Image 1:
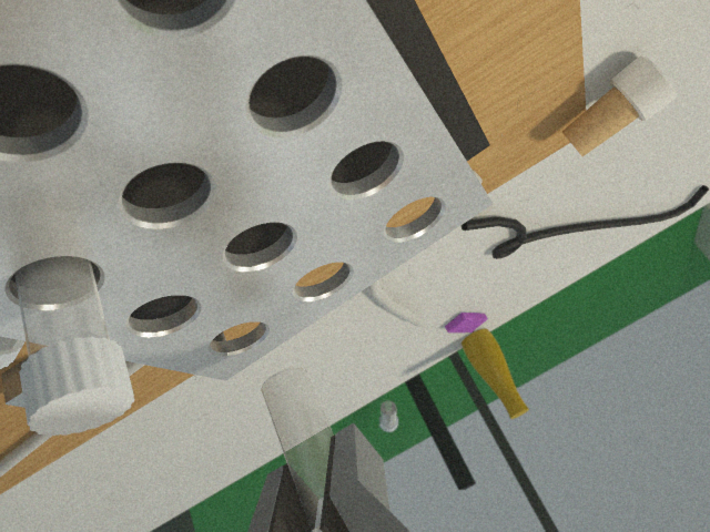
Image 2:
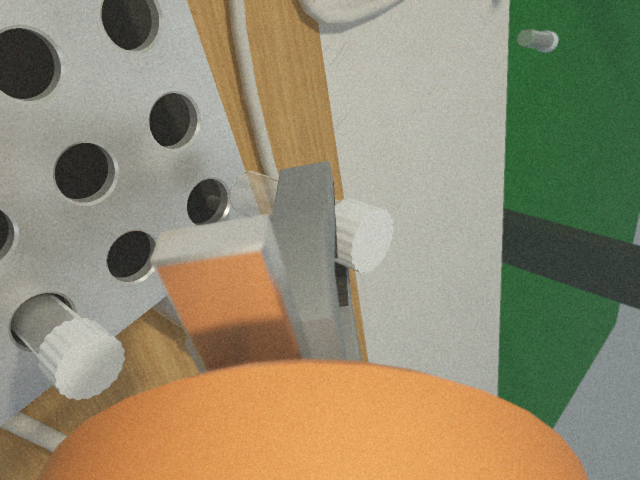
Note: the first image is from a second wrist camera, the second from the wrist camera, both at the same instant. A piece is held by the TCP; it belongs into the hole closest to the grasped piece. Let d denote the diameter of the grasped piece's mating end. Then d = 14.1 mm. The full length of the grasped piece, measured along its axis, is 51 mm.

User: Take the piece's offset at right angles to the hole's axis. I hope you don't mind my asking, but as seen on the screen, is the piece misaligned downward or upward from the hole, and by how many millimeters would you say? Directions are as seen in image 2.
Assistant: Upward, 7.9 mm
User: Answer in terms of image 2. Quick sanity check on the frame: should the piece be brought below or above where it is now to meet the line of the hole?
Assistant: Below
